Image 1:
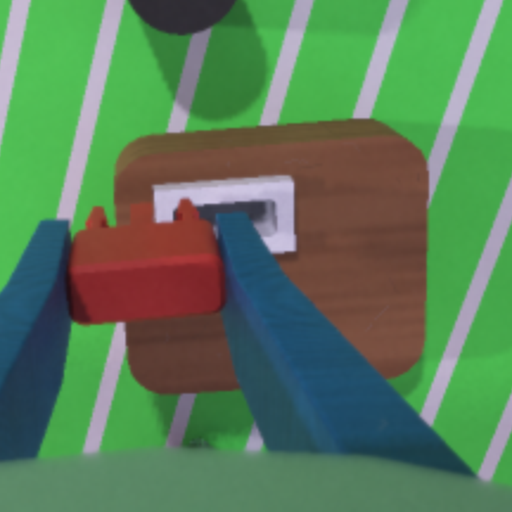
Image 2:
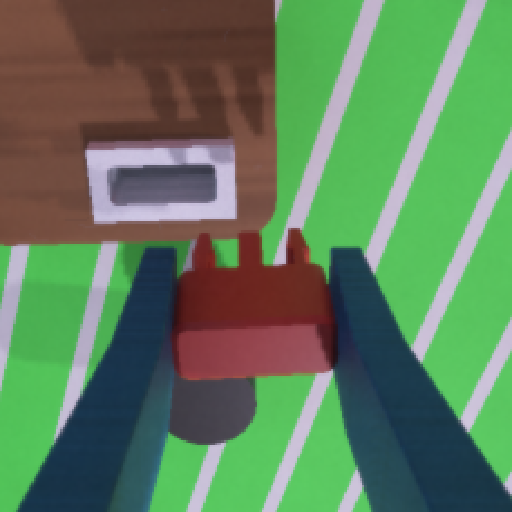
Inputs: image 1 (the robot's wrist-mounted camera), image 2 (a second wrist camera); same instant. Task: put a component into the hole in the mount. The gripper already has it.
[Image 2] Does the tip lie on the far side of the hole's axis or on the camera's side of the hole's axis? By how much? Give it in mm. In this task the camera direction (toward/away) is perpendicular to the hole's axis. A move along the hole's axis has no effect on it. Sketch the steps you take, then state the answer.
Image 2: tip at (250, 248), hole at (162, 185)
Image 1: tip at (142, 220), hole at (225, 221)
Let g be the gap along the axis, d the offset away from image 2's camera, and s the offset to the right in image 2
s ≈ 18.7 mm
In image 2 it looks 7.7 mm out along the axis: 0.37 g + 0.92 d - 0.13 s = 7.7
In image 1 it looks -5.8 mm out along the axis: 0.32 g - 0.86 d - 0.4 s = -5.8
Solving: g = 16.7 mm, d = 4.3 mm
Final answer: Far side, 4.3 mm
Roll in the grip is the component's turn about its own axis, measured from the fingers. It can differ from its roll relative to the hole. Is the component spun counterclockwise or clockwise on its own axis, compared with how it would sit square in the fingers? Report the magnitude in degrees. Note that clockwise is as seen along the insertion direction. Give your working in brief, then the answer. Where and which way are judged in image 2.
Across its tip, its midline runs from (200, 250) to (300, 245)
Square in the fingers, that would run from (199, 248) to (300, 248)
So it's rolled about 3° counterclockwise
Final answer: Counterclockwise, 3°
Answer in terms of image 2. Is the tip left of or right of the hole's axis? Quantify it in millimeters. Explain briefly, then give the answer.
Tip at (250, 248), hole at (162, 185)
Gap along the axis ≈ 16.7 mm
Pushed straight in, it lands at (249, 214)
Its miss has a component of 89.8 px right
Scale that way ≈ 4.81 px/mm
Offset = 89.8 / 4.81 = 18.7 mm
Final answer: Right, 18.7 mm
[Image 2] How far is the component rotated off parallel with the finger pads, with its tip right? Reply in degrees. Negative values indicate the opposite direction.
0
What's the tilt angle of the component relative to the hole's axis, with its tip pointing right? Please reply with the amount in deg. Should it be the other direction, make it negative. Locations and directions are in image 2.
-1
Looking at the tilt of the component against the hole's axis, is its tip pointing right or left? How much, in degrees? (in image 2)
Left, 1°
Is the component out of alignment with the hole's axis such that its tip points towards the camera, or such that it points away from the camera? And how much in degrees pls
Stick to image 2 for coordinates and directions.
0°
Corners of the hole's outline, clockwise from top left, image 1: (172, 206), (276, 198), (277, 236), (174, 243)
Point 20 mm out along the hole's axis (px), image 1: (236, 252)
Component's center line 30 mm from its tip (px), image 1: (145, 276)
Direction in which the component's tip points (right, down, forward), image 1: [0.02, -0.30, 0.95]
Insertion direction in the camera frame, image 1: [0.00, -0.29, 0.96]
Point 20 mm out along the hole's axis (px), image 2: (152, 224)
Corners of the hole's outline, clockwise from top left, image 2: (106, 167), (215, 163), (217, 202), (110, 205)
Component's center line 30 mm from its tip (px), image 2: (254, 328)
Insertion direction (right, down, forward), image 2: [0.01, -0.45, 0.89]
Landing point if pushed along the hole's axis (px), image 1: (140, 196)
